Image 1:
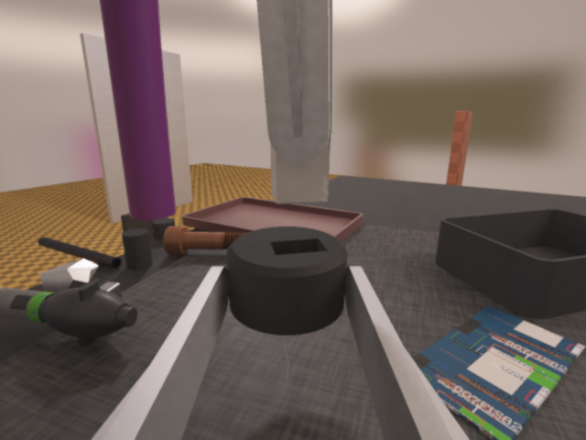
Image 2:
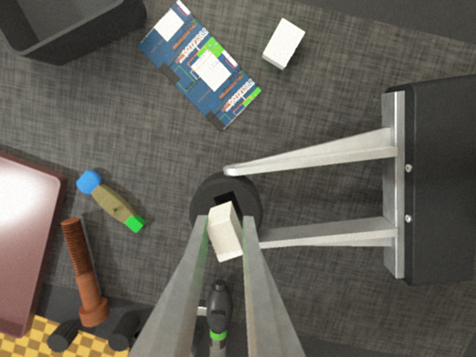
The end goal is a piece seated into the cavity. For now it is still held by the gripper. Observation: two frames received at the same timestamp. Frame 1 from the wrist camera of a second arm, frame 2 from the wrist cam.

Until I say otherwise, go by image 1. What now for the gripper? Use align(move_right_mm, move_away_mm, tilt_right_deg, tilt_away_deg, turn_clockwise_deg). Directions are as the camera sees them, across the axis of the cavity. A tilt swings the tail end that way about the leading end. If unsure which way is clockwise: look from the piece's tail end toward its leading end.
align(0.1, -0.4, 0, 0, 0)
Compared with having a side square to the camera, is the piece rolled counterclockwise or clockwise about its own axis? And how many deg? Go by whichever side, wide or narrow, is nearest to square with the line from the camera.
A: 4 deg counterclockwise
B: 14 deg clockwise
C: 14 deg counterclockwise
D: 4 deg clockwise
C
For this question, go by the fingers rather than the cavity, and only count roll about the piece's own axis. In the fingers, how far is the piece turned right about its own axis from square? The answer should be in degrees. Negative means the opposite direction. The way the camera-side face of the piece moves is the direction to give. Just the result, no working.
22
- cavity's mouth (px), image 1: [298, 246]
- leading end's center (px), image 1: [298, 199]
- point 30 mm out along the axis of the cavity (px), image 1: [299, 173]
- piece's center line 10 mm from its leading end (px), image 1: [298, 173]
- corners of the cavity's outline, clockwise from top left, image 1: [269, 241], [318, 238], [328, 250], [275, 255]
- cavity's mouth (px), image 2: [228, 208]
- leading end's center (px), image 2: [226, 219]
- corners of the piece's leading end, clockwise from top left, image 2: [210, 208], [231, 200], [242, 230], [222, 237]
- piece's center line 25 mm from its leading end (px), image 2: [224, 237]
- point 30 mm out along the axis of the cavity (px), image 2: [226, 226]
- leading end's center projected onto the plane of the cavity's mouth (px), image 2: [228, 208]
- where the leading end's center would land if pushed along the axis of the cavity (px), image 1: [297, 245]
